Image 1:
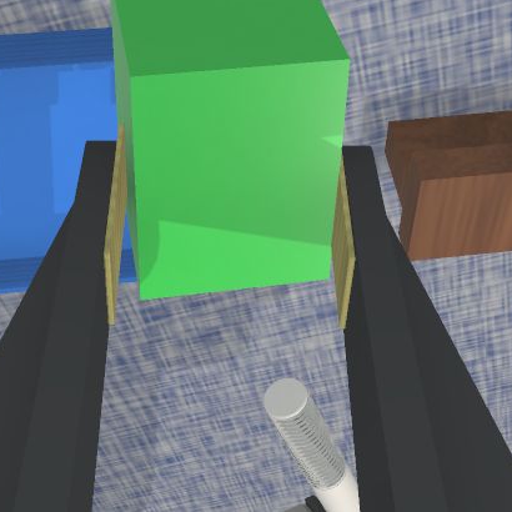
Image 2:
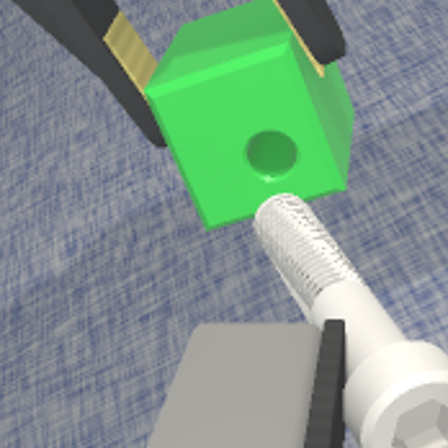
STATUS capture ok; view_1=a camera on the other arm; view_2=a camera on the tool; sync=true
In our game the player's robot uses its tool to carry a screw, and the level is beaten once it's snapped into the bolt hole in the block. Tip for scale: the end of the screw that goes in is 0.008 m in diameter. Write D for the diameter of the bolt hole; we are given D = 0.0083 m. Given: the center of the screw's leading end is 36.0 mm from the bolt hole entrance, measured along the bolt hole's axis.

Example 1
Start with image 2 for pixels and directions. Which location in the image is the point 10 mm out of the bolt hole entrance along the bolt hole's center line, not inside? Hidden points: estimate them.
(264, 182)
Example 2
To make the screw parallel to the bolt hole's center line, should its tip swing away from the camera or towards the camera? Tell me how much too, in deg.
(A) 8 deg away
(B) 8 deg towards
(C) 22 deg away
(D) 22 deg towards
B
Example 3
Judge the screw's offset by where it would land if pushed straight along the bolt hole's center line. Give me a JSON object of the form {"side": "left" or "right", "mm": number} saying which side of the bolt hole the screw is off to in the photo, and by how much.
{"side": "right", "mm": 4}
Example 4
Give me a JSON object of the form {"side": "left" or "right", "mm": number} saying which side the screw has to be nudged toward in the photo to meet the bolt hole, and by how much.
{"side": "left", "mm": 4}
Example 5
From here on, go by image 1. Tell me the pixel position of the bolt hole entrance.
(238, 213)
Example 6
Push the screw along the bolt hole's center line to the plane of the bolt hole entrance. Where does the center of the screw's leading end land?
(296, 231)
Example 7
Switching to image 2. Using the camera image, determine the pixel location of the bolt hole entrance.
(271, 156)
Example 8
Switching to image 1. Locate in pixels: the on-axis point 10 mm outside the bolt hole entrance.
(236, 263)
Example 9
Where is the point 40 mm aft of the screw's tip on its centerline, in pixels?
(346, 505)
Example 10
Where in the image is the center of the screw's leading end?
(284, 397)
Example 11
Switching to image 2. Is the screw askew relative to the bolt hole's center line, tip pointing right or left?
Left
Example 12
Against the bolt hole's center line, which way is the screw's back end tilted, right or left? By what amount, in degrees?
Right, 20 deg
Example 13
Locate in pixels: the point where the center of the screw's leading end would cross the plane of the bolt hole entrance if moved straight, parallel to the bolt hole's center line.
(303, 115)
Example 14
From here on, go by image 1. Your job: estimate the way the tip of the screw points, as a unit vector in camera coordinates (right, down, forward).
[-0.33, -0.66, -0.68]
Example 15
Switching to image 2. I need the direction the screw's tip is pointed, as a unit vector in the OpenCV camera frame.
[-0.38, -0.46, 0.80]
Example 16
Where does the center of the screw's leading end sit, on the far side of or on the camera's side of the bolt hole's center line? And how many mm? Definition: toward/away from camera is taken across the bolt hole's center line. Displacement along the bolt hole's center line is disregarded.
Camera's side, 9 mm
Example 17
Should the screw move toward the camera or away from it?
away
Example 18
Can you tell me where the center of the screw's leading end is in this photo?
(281, 219)
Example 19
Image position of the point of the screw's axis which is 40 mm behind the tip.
(389, 379)
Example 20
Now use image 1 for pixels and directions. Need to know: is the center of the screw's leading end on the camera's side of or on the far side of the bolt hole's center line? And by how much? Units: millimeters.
Camera's side, 3 mm
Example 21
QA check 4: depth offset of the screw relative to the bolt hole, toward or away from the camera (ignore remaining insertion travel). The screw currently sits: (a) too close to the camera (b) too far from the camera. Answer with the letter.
a
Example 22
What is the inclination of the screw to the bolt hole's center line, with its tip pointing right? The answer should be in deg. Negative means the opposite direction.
-20
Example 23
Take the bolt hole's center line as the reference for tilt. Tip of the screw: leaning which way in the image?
Left
